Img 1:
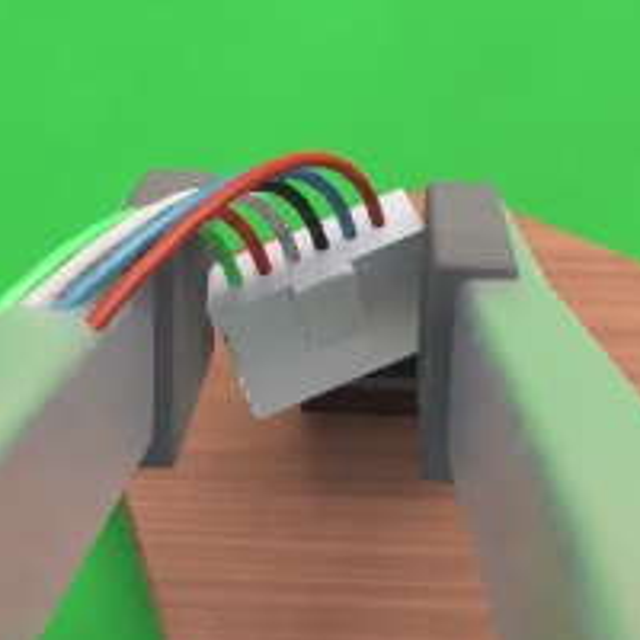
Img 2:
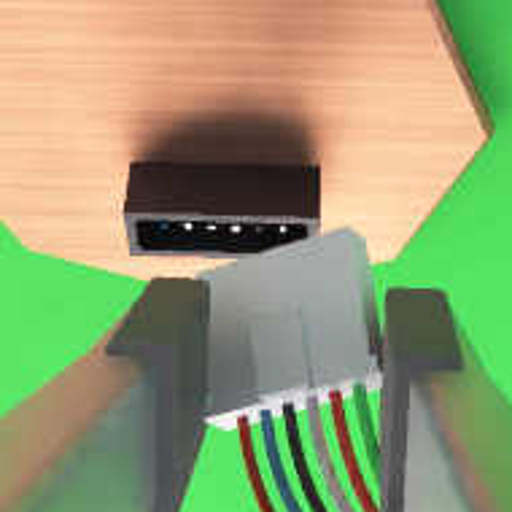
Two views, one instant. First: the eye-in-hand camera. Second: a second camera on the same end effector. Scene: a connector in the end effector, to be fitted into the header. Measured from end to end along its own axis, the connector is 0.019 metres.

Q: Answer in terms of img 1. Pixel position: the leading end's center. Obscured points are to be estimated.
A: (341, 363)
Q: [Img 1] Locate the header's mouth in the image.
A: (412, 351)
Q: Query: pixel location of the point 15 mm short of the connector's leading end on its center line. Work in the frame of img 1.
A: (314, 275)
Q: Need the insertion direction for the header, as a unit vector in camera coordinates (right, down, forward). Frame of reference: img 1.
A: [0.01, 0.48, 0.88]
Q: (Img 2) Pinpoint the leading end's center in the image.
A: (279, 256)
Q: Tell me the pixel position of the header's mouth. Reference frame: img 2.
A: (222, 237)
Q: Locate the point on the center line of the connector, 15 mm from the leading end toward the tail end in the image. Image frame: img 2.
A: (295, 372)
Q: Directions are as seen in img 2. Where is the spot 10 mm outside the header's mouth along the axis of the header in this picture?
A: (216, 301)
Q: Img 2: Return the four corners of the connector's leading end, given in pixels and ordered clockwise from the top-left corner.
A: (192, 272), (349, 223), (367, 238), (214, 286)
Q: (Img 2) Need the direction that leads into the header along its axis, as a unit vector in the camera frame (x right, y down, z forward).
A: [0.03, -0.80, 0.60]
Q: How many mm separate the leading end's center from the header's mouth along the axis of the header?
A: 6 mm
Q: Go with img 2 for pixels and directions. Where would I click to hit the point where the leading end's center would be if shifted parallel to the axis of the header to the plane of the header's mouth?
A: (281, 219)
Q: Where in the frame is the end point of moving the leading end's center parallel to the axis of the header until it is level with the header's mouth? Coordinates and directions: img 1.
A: (342, 382)
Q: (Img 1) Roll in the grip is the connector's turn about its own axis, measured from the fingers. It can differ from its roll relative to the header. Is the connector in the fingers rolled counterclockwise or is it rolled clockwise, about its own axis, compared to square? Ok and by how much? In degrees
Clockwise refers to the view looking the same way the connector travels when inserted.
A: Counterclockwise, 24 degrees
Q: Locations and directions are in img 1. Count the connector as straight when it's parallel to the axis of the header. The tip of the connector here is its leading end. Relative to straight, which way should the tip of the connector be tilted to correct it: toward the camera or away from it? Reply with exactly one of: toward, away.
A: away
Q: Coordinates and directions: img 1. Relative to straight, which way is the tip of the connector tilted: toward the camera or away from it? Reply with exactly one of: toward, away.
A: toward
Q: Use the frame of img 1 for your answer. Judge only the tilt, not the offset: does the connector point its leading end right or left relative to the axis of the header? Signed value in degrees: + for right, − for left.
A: 9
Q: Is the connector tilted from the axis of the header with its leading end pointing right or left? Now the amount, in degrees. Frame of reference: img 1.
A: Right, 9 degrees
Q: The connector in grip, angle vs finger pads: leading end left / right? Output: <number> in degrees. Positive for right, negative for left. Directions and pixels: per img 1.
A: 11
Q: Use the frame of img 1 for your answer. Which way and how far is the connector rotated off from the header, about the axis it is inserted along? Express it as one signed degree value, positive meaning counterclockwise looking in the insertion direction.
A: +25°
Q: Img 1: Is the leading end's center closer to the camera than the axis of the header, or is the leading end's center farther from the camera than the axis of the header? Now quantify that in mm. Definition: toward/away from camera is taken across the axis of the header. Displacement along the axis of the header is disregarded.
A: Closer, 4 mm
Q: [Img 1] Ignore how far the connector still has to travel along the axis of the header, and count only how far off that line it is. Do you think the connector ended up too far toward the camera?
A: Yes
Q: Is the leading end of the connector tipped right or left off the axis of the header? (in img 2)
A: Left
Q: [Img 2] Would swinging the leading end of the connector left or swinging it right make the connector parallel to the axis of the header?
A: Right
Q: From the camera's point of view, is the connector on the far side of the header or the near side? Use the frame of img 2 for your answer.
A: The near side
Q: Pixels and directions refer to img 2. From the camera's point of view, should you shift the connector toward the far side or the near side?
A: The far side
